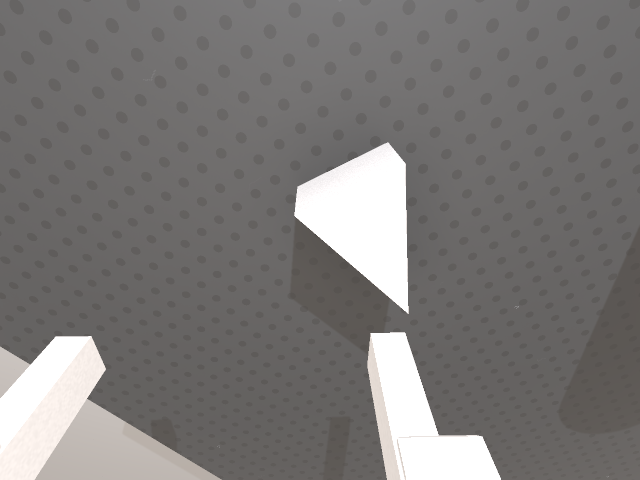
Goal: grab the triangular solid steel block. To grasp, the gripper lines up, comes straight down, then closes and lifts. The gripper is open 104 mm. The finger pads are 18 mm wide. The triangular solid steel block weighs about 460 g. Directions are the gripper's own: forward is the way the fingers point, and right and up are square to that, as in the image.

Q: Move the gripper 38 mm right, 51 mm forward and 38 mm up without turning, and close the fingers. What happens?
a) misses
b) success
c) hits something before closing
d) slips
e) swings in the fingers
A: b

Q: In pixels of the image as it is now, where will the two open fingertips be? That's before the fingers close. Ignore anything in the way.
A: [216, 206] and [438, 205]

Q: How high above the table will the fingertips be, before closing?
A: 15 mm
